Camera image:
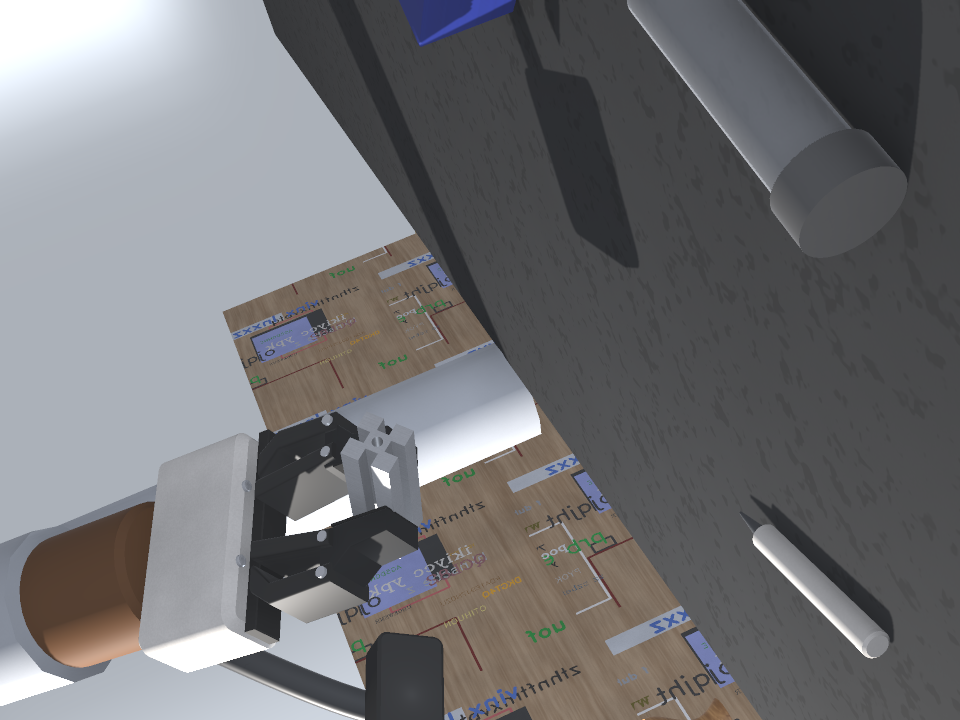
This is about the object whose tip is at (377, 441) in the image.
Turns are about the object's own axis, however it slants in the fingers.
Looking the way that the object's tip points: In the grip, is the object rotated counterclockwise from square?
yes

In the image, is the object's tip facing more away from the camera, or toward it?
toward

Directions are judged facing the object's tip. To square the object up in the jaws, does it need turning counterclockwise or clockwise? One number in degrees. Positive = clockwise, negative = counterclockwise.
-28
